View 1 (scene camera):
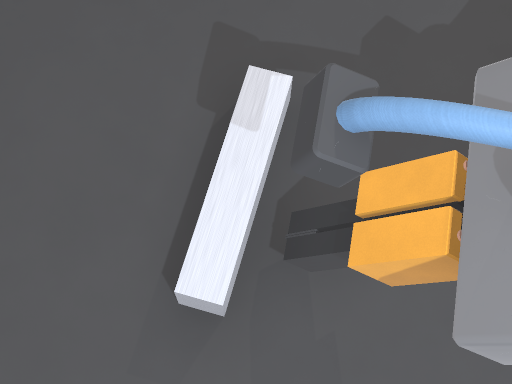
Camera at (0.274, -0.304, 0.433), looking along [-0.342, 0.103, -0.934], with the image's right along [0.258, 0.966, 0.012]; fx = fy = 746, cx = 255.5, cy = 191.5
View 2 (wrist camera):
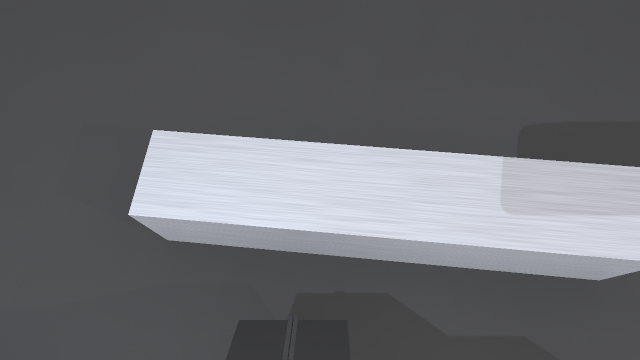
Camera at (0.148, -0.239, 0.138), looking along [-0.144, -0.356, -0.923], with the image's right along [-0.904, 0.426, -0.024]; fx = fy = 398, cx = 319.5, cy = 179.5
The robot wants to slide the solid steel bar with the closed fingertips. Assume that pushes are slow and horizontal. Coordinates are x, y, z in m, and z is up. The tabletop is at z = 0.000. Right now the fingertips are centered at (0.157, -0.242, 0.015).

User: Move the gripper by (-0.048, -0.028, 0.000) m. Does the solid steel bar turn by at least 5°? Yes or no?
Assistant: No
